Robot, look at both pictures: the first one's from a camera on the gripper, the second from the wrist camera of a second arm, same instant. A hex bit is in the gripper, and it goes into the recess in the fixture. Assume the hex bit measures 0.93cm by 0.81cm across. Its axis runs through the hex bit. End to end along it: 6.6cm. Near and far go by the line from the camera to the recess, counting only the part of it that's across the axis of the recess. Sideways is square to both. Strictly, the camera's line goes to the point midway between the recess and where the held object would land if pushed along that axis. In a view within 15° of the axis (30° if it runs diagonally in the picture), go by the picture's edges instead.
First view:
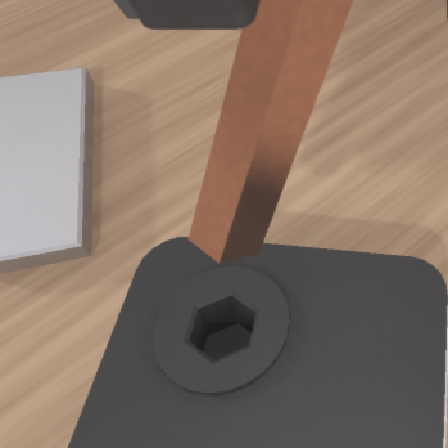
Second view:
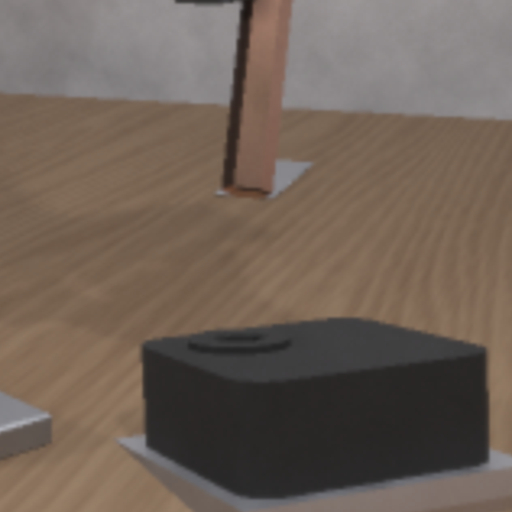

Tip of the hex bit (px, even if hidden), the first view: (227, 233)
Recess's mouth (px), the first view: (222, 325)
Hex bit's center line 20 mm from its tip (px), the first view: (264, 116)
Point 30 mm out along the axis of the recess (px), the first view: (193, 219)
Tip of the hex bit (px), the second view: (246, 194)
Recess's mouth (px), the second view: (238, 337)
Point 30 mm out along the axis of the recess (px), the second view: (232, 173)
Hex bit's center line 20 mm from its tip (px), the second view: (257, 88)
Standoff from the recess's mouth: 26.0 mm
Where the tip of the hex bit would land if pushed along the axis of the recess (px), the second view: (251, 334)
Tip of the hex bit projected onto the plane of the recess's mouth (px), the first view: (246, 321)

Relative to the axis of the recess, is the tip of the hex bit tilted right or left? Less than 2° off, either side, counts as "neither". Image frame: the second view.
Left

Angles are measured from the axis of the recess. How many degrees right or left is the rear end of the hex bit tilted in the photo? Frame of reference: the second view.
8° right.

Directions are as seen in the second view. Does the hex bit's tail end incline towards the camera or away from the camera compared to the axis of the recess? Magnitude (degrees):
Away, 15°

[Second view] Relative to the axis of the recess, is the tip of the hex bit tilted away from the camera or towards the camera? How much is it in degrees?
Towards, 15°

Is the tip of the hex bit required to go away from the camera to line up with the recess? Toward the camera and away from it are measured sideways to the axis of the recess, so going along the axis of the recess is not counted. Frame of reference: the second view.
No

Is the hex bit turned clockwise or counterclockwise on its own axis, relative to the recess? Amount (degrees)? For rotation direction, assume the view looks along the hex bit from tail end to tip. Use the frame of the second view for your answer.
Counterclockwise, 1°

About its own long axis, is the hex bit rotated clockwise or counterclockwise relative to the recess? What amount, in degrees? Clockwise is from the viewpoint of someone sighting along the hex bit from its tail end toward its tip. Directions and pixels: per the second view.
Counterclockwise, 1°
